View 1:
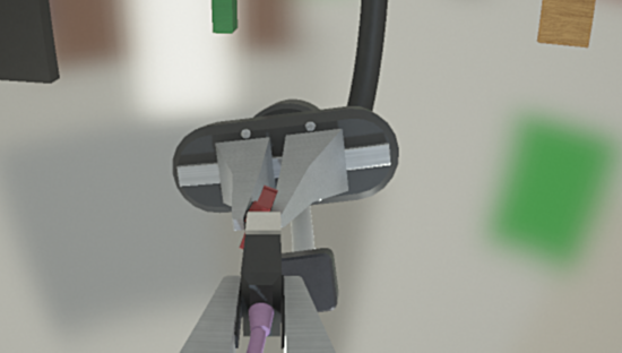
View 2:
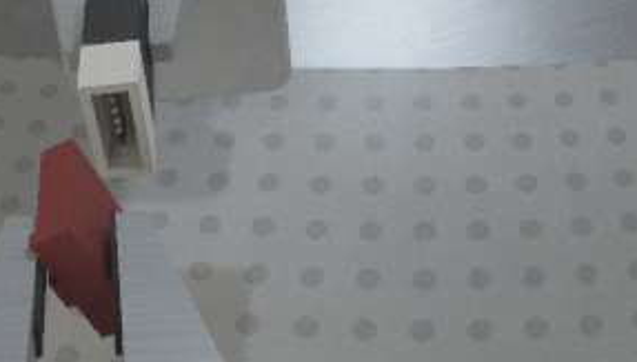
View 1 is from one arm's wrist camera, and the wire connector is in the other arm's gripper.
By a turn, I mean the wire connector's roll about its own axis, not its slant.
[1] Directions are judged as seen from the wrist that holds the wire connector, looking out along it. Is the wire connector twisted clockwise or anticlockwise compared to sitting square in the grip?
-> anticlockwise
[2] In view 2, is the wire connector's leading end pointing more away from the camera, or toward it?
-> away
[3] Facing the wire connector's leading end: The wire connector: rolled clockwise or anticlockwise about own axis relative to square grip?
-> clockwise
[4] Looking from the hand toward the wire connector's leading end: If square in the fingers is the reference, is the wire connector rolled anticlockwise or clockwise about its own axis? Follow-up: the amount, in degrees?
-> anticlockwise, 27°
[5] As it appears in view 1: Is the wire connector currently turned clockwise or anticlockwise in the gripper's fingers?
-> clockwise
